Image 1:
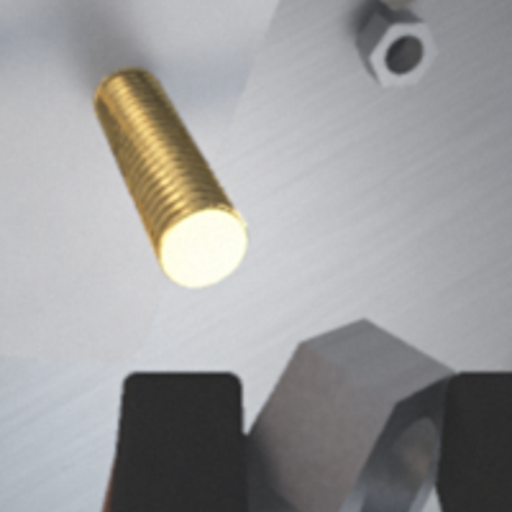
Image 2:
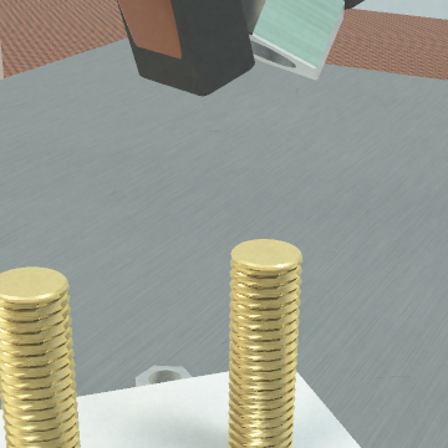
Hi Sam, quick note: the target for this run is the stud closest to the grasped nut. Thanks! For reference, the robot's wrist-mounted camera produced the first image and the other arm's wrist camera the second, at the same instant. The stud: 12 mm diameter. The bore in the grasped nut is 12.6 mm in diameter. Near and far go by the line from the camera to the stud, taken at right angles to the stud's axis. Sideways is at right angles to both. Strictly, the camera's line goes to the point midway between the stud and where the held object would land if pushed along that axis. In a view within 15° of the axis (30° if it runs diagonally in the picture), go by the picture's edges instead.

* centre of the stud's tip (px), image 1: (204, 248)
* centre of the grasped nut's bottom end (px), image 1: (304, 421)
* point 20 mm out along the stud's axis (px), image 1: (261, 361)
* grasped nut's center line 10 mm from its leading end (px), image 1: (394, 485)
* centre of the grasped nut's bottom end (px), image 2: (257, 49)
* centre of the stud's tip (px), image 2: (266, 251)
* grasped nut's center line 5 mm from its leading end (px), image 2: (270, 17)
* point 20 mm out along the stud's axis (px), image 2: (270, 130)
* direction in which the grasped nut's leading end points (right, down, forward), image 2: [-0.40, 0.91, 0.14]
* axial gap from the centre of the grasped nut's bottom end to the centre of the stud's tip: 31.5 mm
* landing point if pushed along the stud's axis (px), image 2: (252, 246)
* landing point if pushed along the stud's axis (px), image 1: (202, 227)
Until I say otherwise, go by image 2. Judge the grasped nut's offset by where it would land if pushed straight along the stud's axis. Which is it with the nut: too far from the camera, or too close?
Too far from the camera, 2.2 mm.
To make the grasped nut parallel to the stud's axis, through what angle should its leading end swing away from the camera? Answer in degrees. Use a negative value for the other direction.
20
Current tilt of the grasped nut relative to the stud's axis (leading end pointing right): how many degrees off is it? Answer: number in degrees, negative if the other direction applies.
-21
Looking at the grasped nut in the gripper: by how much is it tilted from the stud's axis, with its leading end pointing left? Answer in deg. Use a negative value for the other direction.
21
